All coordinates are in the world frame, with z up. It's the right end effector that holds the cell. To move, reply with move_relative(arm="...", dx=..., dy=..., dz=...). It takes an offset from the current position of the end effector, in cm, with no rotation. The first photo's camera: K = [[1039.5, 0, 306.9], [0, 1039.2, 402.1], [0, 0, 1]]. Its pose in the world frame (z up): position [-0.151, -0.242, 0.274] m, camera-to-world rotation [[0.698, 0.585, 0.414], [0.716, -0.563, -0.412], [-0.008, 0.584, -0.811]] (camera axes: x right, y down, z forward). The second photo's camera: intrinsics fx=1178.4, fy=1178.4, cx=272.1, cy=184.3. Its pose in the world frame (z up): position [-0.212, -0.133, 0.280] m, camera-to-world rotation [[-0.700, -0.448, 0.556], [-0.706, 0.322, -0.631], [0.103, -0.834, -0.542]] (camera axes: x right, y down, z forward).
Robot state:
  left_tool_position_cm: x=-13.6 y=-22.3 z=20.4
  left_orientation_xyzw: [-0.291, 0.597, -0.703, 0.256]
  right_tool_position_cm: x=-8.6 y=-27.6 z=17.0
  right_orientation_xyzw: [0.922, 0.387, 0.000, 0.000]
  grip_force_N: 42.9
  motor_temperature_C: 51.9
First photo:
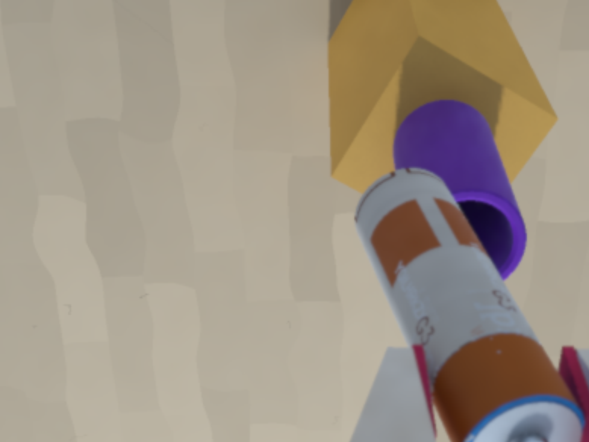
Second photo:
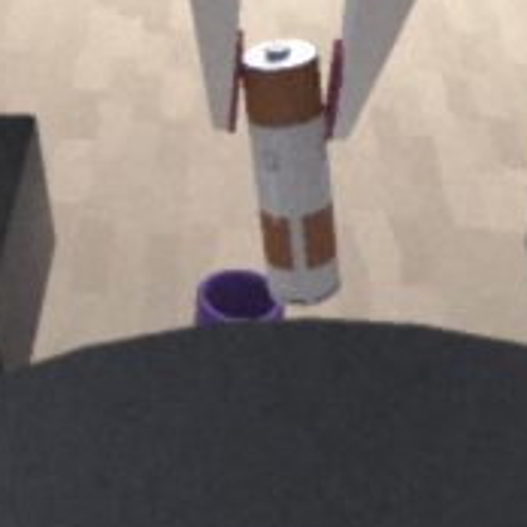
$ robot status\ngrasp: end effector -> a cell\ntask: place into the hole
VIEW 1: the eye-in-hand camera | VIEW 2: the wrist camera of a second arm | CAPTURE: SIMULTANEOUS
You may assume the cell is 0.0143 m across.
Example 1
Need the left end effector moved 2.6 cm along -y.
move_relative(arm="left", dx=0.0, dy=-2.6, dz=0.0)

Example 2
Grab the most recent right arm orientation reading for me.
[0.922, 0.387, 0.000, 0.000]

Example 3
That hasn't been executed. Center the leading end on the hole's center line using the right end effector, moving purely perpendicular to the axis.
move_relative(arm="right", dx=1.6, dy=0.0, dz=0.0)
